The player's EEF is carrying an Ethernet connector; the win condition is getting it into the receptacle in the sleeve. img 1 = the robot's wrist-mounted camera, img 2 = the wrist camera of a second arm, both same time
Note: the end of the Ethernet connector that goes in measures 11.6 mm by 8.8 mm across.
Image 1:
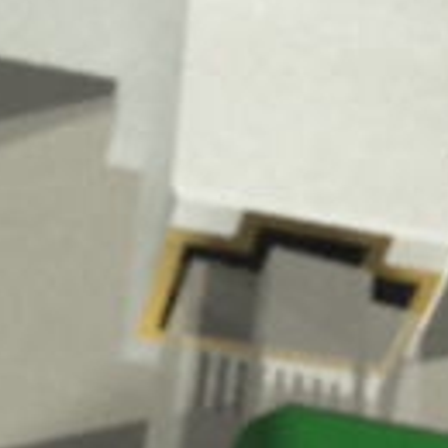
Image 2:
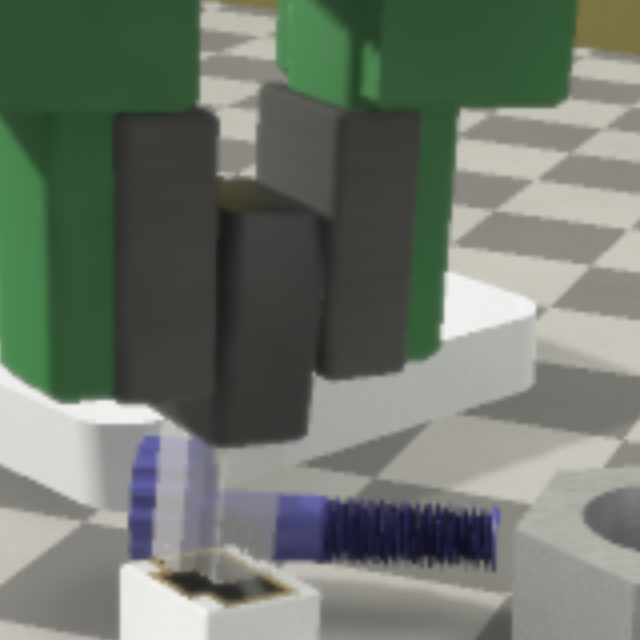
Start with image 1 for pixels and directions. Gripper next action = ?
Tilt the Ethernet connector's back end 3.1° to the right, pivoting on its leading end. Roll it 2.7° anticlockwise, as seen from its back end. Move the Ethernet connector 2 mm away from the viewer. Then guide it straight in.
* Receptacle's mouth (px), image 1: x=287, y=305
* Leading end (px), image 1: x=290, y=322
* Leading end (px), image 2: x=211, y=558
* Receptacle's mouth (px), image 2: x=221, y=576
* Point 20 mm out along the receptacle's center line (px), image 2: x=231, y=389
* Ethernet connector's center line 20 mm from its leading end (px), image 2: x=228, y=372
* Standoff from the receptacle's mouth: 2 mm
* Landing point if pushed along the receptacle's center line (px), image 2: x=210, y=579
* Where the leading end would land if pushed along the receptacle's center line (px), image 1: x=291, y=287
